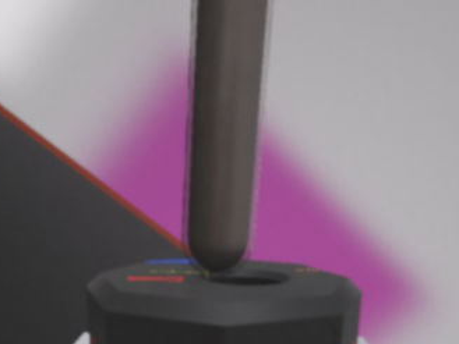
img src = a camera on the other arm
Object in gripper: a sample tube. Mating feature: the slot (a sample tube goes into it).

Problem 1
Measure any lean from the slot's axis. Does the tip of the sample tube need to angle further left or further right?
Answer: Further right
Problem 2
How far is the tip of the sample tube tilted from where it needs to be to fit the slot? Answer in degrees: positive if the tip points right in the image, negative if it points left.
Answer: -3°
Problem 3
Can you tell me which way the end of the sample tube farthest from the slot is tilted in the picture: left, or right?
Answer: Right
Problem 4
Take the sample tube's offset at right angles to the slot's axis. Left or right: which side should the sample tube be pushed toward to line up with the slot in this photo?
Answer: right
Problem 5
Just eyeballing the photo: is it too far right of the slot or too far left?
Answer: It's too far left.
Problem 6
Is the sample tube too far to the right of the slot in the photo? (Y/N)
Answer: N
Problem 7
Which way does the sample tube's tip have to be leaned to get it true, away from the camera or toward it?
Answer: Toward
